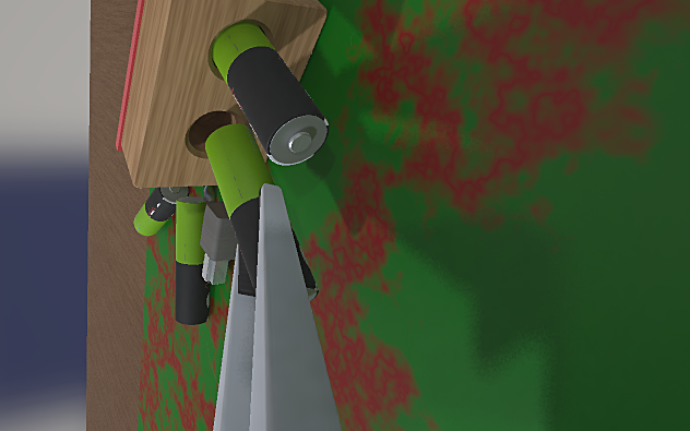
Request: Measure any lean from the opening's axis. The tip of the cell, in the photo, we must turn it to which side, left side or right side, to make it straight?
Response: left
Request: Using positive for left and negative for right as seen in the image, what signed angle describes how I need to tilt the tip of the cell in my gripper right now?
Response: 5°
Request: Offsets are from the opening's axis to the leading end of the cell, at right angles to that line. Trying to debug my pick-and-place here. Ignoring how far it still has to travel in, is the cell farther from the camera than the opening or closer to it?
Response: Farther
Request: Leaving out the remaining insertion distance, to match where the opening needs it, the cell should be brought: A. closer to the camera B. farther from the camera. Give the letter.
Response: A
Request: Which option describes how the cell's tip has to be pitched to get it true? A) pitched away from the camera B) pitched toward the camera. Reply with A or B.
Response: A
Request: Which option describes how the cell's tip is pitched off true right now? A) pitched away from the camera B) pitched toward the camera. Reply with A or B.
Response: B
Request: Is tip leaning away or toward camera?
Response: toward
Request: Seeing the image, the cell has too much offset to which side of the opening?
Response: The right
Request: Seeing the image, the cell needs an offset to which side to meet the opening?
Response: The left
